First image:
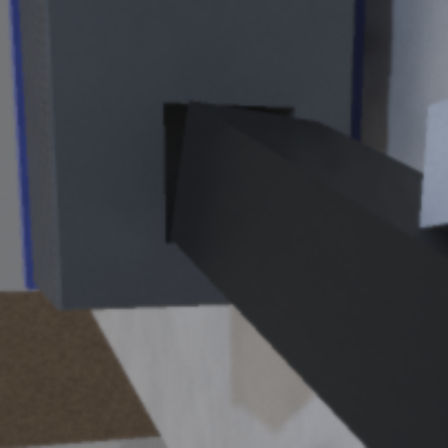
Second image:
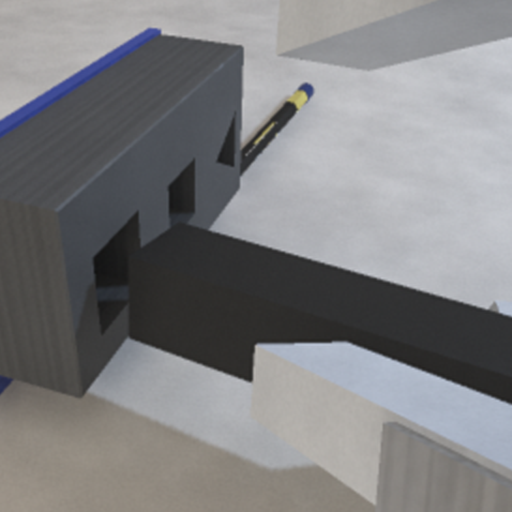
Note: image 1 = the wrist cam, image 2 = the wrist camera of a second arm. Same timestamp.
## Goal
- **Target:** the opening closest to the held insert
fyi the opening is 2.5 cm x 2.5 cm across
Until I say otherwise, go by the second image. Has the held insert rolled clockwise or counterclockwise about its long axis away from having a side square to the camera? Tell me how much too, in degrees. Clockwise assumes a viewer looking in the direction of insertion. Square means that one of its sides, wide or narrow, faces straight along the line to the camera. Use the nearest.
counterclockwise, 34 degrees
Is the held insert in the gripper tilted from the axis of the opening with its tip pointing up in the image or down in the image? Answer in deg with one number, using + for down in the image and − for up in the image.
-4
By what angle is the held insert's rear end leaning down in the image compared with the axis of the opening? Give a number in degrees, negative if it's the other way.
4
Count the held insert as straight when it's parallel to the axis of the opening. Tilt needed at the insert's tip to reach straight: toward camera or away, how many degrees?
Toward, 6°
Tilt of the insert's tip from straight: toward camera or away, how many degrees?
Away, 6°
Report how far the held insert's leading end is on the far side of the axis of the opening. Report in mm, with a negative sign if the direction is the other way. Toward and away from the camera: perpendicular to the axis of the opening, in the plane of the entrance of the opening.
-0.3
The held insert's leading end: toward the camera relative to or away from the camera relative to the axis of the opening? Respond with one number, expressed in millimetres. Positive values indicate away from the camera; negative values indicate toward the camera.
-0.3
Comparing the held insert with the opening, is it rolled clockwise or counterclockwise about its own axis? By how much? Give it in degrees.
clockwise, 7 degrees
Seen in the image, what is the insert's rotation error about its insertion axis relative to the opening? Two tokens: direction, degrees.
clockwise 7
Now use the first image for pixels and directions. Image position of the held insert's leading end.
(244, 179)
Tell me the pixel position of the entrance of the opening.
(230, 175)
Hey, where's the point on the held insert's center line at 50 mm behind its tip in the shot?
(347, 253)
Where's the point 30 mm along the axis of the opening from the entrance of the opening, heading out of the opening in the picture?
(284, 189)
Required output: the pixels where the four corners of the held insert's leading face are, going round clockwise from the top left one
(188, 99), (318, 121), (295, 251), (170, 238)
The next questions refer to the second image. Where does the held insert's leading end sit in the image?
(154, 278)
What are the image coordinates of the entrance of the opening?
(120, 272)
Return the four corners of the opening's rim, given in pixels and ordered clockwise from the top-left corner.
(138, 209), (143, 284), (101, 336), (92, 258)
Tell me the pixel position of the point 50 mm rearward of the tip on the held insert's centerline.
(332, 336)
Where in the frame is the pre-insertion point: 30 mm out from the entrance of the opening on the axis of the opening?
(225, 297)
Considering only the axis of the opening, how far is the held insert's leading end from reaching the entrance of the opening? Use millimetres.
10.1 mm
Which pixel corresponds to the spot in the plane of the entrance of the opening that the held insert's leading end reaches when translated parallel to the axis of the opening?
(119, 270)
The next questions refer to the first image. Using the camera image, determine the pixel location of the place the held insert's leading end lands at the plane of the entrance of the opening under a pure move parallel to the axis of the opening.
(228, 175)
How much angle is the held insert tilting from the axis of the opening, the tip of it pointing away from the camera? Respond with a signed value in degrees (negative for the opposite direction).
-1
